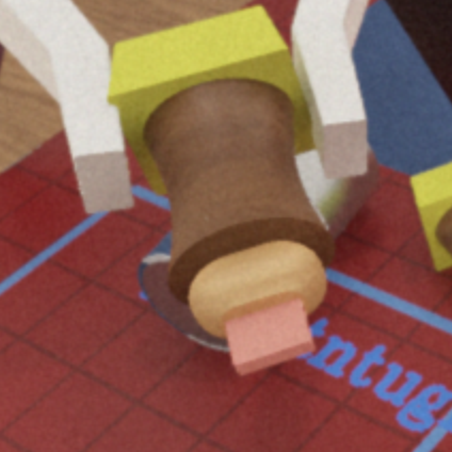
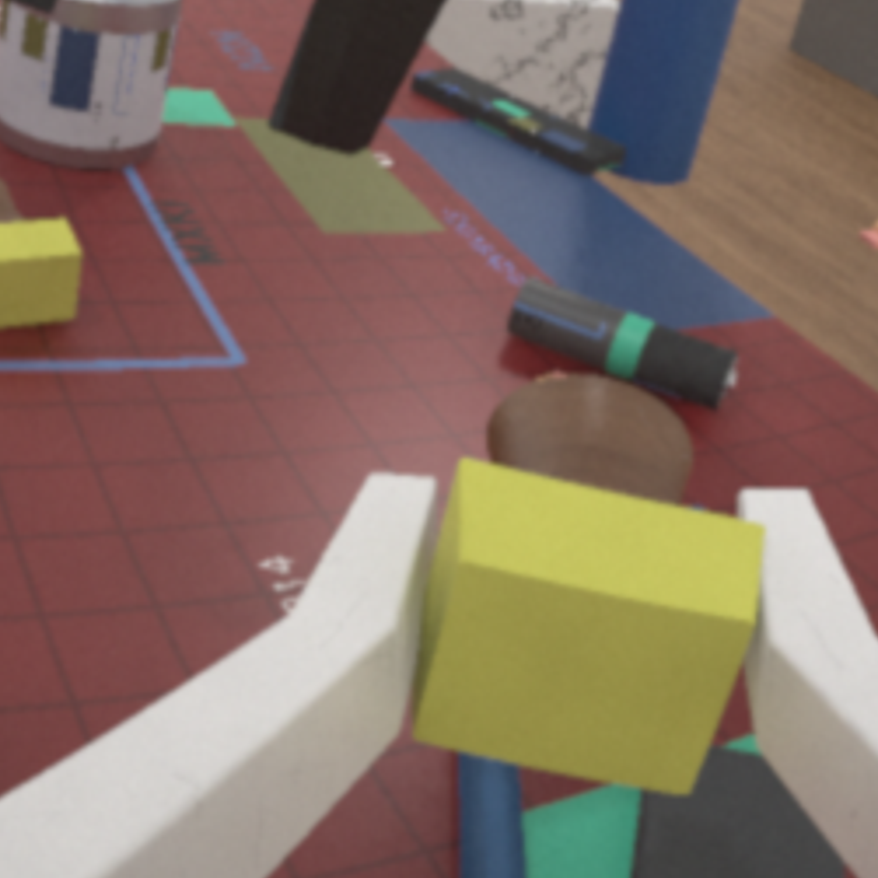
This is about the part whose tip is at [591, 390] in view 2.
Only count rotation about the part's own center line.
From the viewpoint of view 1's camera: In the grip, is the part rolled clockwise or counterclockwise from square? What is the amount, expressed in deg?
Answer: Counterclockwise, 12°
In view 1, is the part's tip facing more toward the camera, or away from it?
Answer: Toward
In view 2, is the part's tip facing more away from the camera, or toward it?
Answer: Away
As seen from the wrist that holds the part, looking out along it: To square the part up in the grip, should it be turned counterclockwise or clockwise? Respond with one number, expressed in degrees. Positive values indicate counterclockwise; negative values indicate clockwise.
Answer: 12
